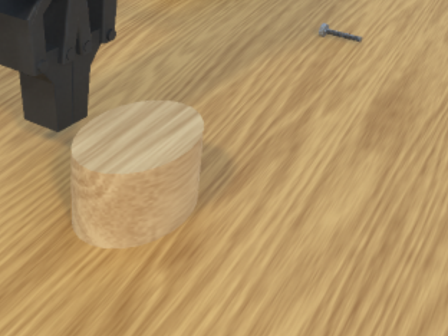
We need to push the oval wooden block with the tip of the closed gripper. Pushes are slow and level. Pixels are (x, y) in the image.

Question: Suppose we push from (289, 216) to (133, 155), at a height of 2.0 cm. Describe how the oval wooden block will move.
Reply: It slides along with almost no turn.
